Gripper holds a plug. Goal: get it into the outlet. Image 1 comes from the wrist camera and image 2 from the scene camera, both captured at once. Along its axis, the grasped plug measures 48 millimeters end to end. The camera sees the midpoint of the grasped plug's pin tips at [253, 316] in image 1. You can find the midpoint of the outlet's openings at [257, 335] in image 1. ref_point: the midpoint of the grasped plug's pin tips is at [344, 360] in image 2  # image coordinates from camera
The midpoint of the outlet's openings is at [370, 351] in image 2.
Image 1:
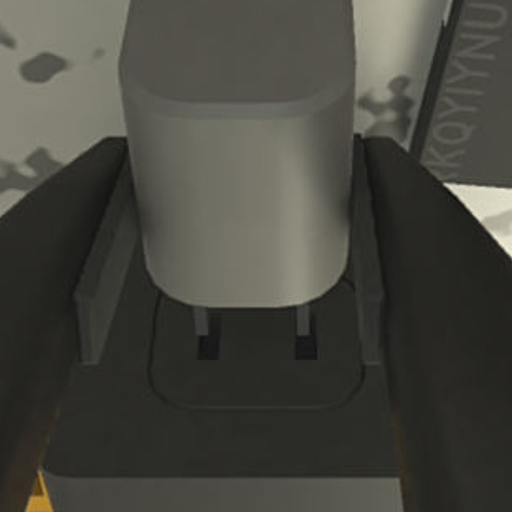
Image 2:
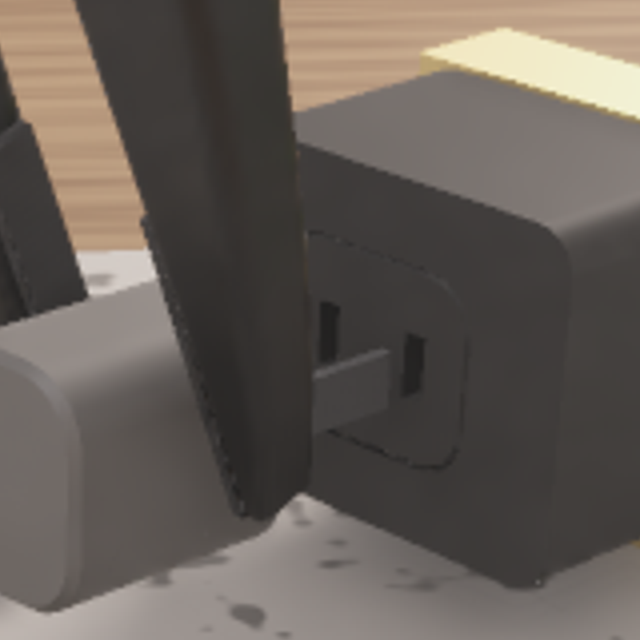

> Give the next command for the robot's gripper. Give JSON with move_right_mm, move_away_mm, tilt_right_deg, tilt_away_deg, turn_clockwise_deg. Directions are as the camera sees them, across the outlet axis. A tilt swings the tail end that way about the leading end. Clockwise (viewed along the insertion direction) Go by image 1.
{"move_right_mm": 0.4, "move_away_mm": 0.3, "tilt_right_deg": 0, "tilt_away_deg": 0, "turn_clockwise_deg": 0}
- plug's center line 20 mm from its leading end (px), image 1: [248, 211]
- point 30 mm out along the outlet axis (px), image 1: [250, 176]
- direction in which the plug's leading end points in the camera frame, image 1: [0.00, 0.73, 0.68]
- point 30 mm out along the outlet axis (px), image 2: [163, 423]
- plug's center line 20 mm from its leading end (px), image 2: [206, 408]
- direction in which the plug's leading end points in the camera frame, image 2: [0.79, -0.34, 0.51]
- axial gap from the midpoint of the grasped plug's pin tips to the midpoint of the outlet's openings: 4.4 mm
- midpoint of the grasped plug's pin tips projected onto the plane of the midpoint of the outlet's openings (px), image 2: [373, 350]
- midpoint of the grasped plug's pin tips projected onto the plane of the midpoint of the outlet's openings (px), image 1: [254, 337]
